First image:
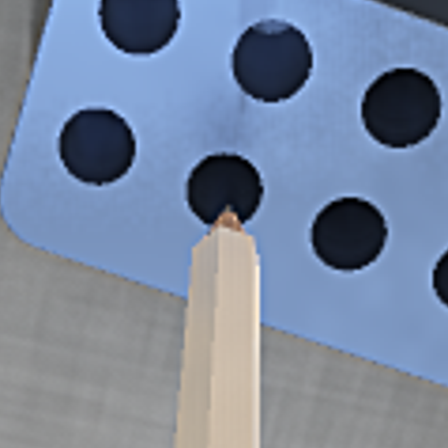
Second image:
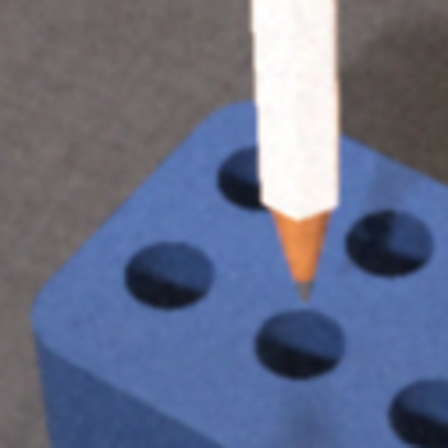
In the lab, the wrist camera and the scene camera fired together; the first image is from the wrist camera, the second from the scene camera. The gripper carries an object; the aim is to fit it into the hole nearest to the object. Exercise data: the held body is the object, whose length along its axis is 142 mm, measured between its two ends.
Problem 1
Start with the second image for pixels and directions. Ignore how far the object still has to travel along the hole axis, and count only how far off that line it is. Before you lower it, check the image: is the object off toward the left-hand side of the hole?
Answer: No
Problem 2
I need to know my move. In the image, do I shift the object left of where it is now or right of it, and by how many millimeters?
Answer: Left of it, 0.7 mm
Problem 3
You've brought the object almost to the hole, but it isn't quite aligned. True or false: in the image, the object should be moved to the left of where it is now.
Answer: True
